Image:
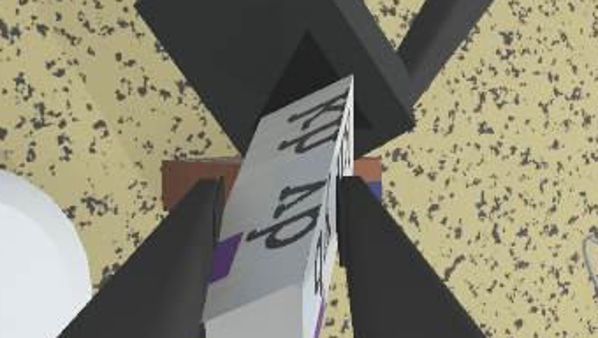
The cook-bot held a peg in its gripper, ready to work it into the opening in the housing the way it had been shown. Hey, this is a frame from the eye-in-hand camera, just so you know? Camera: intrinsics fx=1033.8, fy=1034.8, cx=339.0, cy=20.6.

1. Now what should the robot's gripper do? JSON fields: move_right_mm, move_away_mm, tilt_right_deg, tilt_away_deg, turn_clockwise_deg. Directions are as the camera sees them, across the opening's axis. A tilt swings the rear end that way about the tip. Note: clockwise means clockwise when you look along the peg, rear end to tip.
{"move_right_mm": -2.3, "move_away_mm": -0.6, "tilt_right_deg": 6, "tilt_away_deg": -2, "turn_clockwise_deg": -32}
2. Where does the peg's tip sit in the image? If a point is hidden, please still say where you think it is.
[322, 121]
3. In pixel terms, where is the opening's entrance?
[310, 97]
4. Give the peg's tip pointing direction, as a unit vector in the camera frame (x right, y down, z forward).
[0.11, -0.37, 0.92]
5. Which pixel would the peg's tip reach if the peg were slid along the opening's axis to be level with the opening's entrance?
[323, 101]
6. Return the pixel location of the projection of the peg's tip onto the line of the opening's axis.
[309, 117]
